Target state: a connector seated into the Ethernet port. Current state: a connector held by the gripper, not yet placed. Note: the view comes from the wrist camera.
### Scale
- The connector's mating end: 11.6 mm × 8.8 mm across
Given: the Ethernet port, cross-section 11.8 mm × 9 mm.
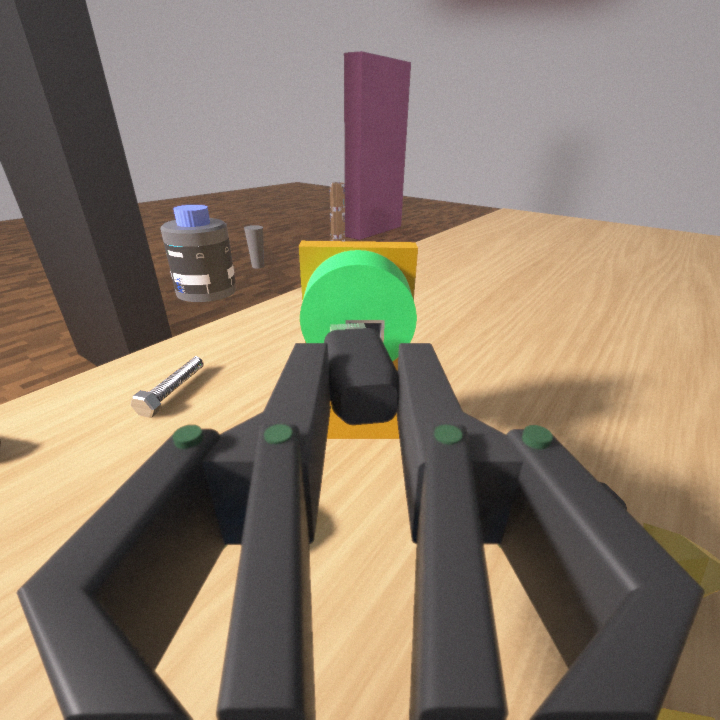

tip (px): (347, 332)
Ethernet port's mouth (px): (364, 331)
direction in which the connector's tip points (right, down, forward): [-0.15, -0.43, 0.89]
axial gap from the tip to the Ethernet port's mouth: 5 mm
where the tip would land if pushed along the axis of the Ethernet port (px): (347, 326)
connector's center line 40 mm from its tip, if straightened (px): (344, 400)
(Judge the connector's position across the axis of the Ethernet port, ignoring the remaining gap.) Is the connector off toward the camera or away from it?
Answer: toward
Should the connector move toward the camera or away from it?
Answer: away
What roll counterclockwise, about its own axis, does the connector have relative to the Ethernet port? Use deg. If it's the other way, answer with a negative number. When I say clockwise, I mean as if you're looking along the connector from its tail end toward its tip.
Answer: 1
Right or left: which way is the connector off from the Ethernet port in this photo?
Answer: It's off to the left.
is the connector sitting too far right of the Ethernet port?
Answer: no
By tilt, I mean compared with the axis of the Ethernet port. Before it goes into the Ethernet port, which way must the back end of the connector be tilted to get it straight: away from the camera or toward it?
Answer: The back end must be tilted 6° away from the camera.
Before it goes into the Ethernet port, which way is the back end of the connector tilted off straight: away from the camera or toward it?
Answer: The back end is tilted 6° toward the camera.
